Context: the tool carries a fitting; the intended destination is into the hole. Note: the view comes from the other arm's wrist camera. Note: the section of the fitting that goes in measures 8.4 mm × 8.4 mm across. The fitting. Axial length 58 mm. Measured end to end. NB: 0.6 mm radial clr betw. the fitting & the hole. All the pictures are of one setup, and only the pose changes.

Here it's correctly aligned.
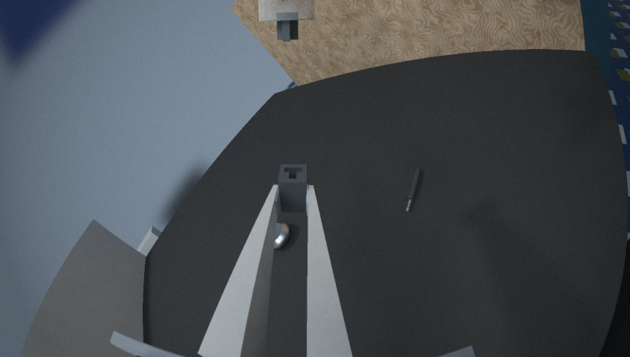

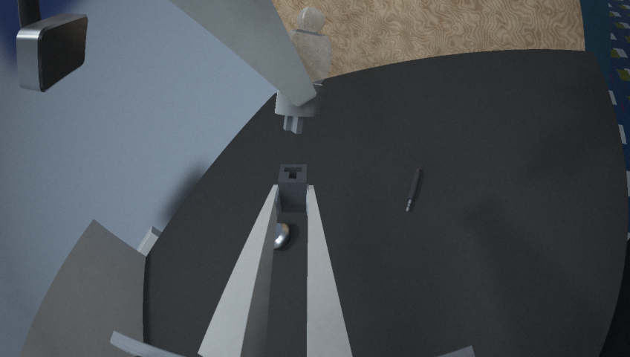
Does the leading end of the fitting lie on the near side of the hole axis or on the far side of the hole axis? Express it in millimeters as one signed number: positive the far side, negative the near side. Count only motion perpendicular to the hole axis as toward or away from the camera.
-0.2

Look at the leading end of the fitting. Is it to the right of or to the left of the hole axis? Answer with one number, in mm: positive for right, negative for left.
2.0

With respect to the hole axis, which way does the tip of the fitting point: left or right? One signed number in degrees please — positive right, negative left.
-9

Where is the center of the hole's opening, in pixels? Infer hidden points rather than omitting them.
(292, 172)

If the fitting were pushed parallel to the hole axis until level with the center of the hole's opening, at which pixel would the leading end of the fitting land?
(296, 172)

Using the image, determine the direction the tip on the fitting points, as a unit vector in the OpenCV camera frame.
[-0.15, 0.90, 0.41]

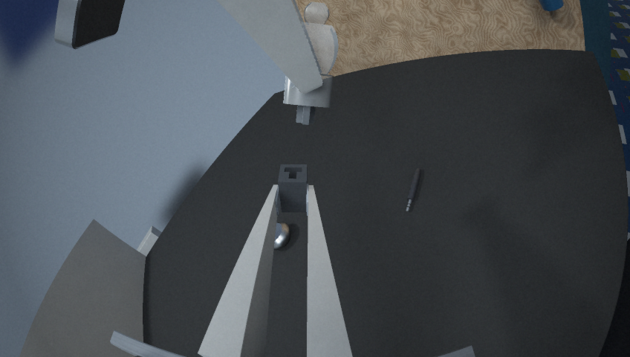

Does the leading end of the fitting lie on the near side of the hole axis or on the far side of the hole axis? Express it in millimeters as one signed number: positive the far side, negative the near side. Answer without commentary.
-0.6

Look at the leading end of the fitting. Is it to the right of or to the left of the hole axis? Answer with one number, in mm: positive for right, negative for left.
6.8

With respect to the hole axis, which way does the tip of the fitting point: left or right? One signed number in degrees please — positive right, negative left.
-7

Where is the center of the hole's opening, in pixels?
(292, 172)

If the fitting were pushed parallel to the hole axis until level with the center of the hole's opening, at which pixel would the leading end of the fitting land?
(305, 172)

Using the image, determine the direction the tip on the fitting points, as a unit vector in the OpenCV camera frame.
[-0.10, 0.94, 0.31]

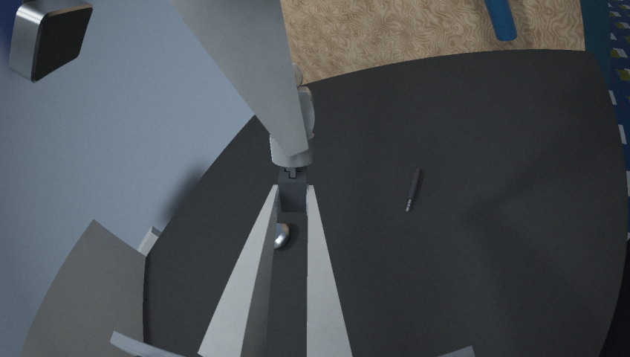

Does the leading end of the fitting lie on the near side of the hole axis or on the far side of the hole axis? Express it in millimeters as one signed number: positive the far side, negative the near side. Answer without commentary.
-0.2

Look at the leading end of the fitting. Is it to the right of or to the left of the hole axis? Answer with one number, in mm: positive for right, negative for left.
0.3

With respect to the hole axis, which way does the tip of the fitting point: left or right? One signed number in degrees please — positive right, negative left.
0

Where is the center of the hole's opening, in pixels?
(292, 172)

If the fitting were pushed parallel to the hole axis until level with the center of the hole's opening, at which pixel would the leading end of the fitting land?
(293, 172)

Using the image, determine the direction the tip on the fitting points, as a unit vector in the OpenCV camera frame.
[-0.01, 0.77, 0.63]
